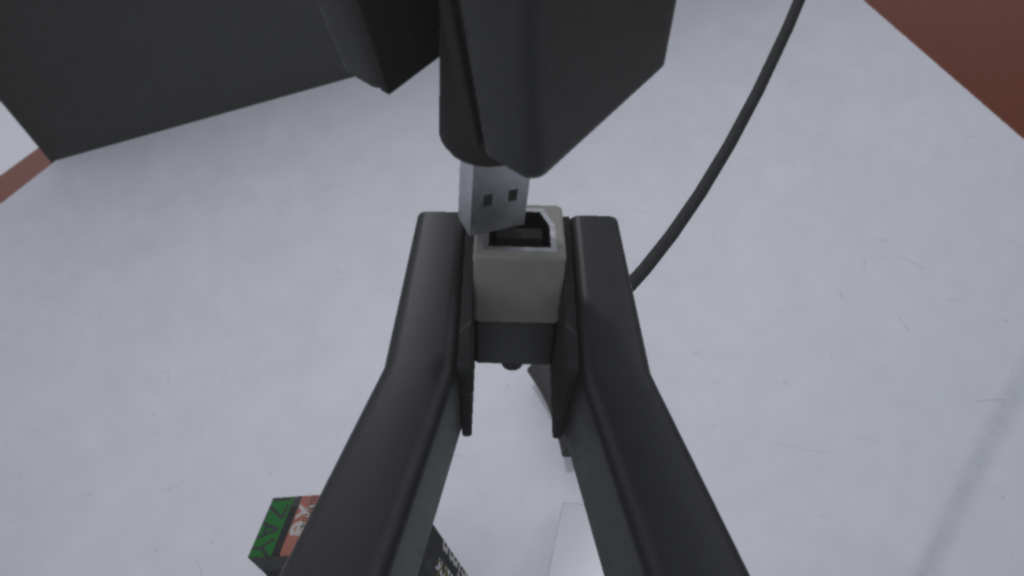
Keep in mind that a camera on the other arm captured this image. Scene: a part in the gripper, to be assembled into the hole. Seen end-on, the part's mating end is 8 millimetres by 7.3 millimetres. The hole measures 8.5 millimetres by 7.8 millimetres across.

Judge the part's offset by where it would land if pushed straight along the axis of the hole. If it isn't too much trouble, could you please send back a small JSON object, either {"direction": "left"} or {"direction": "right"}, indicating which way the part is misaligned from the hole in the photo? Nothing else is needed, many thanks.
{"direction": "left"}
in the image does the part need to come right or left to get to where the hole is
right
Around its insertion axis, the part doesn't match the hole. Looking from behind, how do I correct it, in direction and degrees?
Clockwise by 24°
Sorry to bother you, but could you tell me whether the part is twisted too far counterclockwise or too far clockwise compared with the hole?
Counterclockwise
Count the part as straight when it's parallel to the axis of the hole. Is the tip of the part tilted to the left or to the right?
The tip is tilted to the left.
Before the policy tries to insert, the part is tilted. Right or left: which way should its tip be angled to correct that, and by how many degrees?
Right, 3 degrees
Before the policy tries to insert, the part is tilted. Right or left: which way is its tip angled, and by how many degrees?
Left, 3 degrees
